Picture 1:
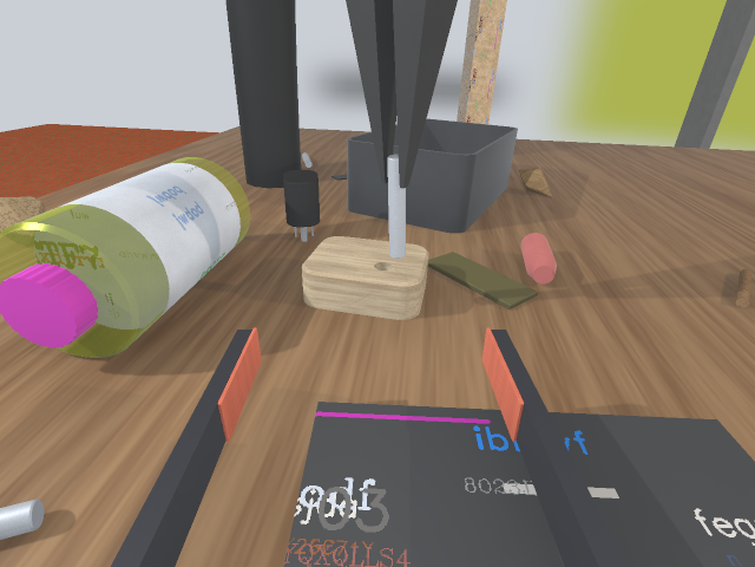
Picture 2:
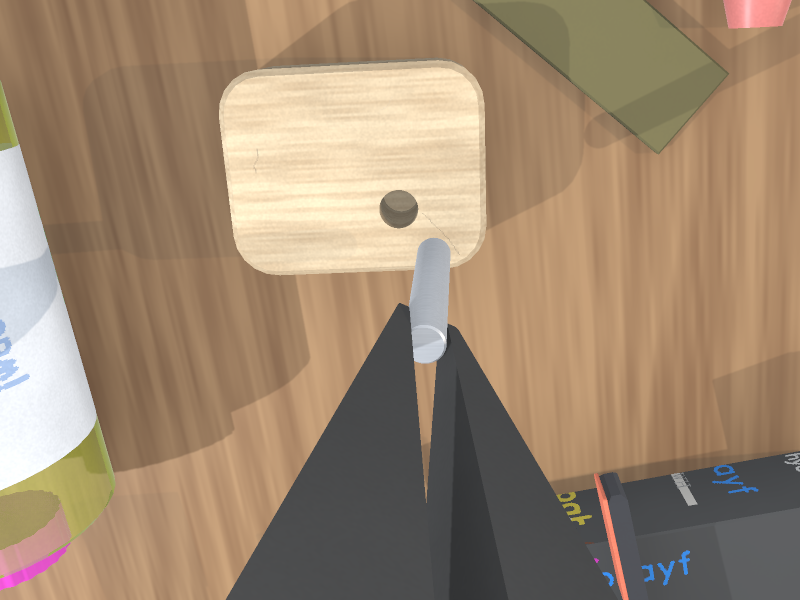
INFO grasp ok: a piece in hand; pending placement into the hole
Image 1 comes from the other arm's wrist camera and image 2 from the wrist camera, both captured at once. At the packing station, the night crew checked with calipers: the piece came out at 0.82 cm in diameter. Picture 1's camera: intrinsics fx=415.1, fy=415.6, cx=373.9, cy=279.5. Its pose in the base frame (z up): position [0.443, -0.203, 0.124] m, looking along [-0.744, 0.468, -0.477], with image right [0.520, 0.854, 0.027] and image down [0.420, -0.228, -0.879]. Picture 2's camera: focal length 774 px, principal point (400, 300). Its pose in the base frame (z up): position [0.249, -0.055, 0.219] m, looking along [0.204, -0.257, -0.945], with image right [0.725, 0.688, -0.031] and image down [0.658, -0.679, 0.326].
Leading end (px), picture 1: (397, 255)
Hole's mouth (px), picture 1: (383, 266)
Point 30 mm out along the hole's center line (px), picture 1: (385, 213)
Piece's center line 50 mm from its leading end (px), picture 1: (396, 156)
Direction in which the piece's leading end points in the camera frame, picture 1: [0.04, 0.84, 0.54]
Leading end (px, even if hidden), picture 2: (434, 252)
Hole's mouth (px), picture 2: (398, 209)
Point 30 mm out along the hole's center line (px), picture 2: (394, 238)
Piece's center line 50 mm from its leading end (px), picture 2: (424, 345)
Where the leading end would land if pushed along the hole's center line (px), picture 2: (433, 240)
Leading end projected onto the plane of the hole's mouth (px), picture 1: (396, 275)
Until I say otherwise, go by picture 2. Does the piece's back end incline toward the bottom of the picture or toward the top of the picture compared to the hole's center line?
Down
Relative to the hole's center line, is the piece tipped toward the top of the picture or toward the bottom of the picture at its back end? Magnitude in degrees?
Down, 5°
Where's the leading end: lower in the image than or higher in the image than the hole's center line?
Lower
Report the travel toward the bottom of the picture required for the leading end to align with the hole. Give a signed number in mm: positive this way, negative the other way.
-8.3
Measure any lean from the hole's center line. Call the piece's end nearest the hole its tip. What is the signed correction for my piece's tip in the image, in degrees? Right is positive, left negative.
-3°
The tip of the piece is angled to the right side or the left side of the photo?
It is angled to the right side.
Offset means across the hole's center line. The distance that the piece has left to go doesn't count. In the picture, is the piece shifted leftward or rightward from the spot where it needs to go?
It's shifted rightward.
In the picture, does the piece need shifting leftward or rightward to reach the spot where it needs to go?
It needs shifting leftward.
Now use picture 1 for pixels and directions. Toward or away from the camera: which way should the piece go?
Away from the camera
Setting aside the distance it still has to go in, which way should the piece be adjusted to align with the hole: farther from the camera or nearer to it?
Farther
